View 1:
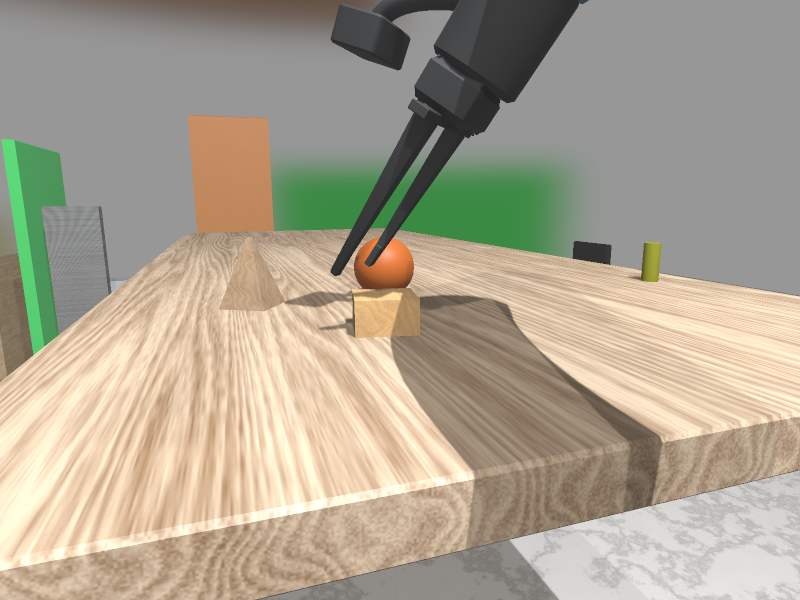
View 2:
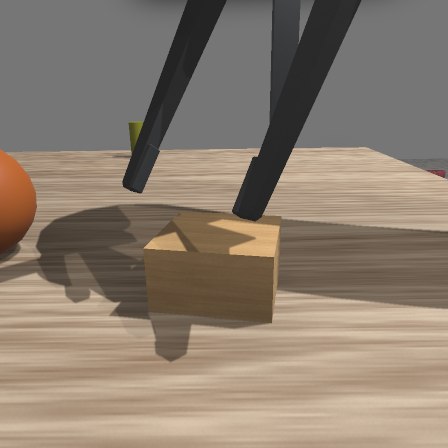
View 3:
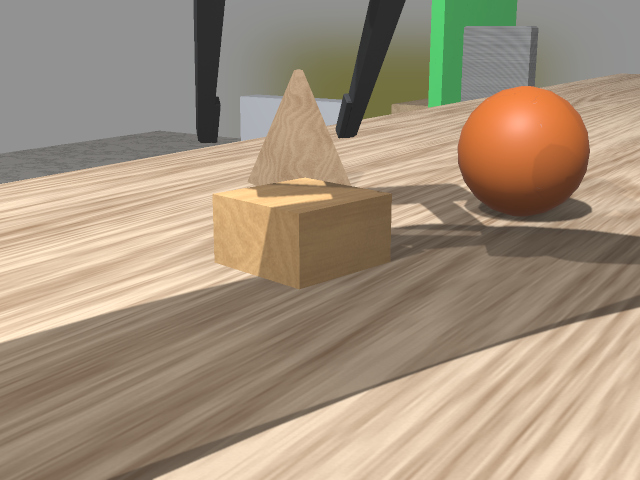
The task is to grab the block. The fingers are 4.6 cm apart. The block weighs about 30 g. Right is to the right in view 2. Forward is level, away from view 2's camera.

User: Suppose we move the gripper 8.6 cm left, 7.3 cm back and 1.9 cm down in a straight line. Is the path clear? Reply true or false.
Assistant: false
